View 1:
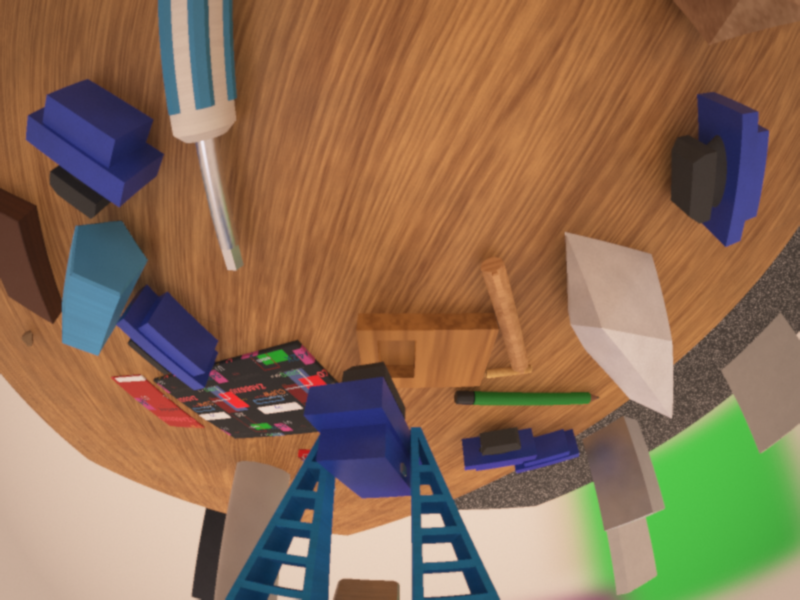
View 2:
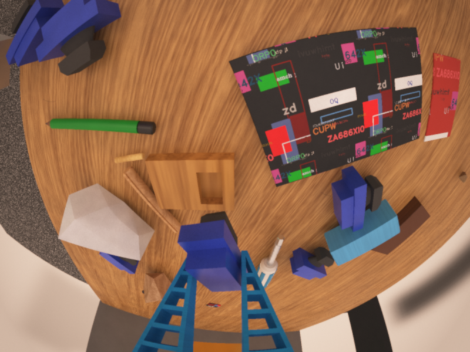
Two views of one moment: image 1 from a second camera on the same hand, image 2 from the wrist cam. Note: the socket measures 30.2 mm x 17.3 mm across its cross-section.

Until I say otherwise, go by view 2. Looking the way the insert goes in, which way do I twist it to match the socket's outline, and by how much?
Clockwise, 15°

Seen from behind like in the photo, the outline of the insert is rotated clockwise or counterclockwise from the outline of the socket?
counterclockwise

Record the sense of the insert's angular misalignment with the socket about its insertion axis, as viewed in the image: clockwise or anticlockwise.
anticlockwise

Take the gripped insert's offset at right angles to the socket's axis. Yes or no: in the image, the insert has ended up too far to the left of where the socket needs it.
No

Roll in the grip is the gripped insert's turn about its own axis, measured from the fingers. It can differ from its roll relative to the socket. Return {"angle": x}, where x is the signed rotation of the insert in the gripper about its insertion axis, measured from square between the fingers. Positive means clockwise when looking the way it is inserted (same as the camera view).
{"angle": -15}

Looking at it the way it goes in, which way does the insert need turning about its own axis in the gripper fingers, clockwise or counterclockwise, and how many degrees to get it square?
15° clockwise

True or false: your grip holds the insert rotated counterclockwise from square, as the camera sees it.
True

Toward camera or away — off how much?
11.8 mm away from the camera.

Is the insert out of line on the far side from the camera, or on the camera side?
On the far side from the camera, 11.8 mm.

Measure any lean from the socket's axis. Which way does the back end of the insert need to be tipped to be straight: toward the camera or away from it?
The back end needs to be tipped toward the camera.

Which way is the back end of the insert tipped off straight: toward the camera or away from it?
The back end is tipped away from the camera.

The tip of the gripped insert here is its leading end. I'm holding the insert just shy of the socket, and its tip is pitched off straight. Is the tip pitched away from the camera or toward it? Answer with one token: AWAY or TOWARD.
TOWARD
